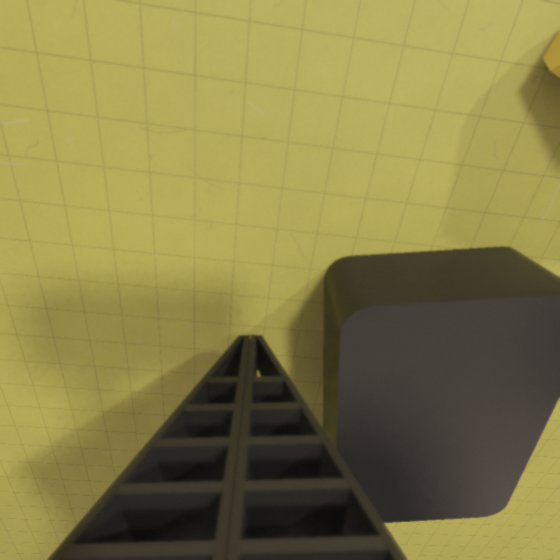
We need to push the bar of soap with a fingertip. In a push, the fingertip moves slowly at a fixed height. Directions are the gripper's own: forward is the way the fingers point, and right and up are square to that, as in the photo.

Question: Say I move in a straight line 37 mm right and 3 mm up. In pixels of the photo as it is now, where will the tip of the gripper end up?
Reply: (376, 344)

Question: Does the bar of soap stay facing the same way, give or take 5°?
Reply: No.
